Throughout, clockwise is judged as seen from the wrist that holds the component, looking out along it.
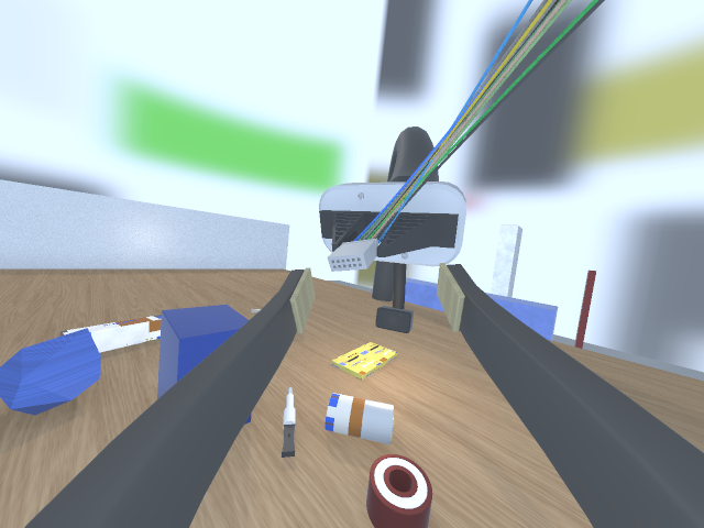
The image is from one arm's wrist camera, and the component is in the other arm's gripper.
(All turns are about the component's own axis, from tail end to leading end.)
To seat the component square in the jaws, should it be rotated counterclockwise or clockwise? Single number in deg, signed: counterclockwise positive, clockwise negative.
11

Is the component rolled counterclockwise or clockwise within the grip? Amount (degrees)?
11 degrees clockwise
